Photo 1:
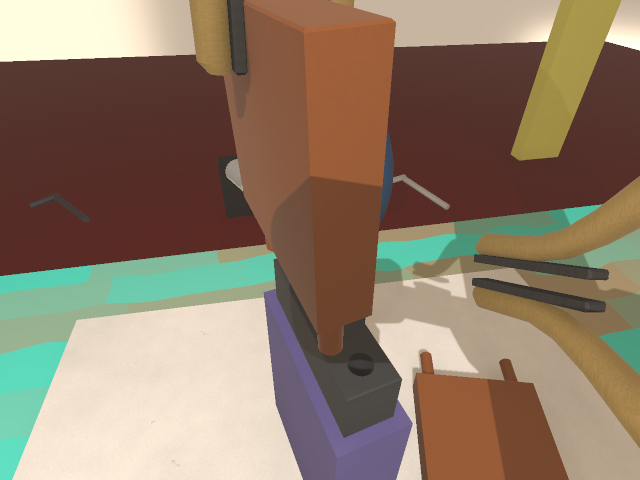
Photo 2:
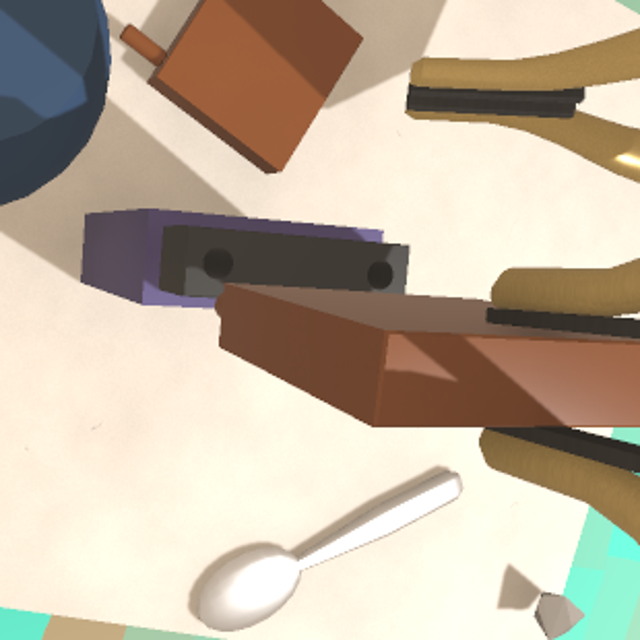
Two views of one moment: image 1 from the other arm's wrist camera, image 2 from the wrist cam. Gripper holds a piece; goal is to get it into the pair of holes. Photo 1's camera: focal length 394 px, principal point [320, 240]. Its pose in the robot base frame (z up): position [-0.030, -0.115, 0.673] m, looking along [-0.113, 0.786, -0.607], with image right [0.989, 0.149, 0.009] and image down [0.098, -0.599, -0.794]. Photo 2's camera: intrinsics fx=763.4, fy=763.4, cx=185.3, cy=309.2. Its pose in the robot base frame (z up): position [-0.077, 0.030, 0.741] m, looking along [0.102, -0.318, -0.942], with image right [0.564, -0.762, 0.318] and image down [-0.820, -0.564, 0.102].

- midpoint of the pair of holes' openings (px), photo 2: [302, 269]
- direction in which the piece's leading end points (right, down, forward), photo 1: [0.03, 0.79, 0.62]
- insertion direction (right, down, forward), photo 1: [-0.01, 0.79, 0.61]
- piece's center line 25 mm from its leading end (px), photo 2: [381, 329]
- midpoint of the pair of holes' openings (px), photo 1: [327, 309]
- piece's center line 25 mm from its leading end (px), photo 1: [293, 212]
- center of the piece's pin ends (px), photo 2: [315, 309]
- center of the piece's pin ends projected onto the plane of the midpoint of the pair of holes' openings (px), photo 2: [294, 305]
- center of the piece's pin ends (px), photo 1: [299, 290]
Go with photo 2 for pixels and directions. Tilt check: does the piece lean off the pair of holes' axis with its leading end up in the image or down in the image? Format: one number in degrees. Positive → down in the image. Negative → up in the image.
-2
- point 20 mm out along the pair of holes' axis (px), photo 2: [349, 274]
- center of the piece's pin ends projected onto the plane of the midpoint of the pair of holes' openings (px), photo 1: [300, 314]
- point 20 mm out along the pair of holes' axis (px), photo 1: [329, 255]
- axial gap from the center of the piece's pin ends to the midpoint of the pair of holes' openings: 9.6 mm
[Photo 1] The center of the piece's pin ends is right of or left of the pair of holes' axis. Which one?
left
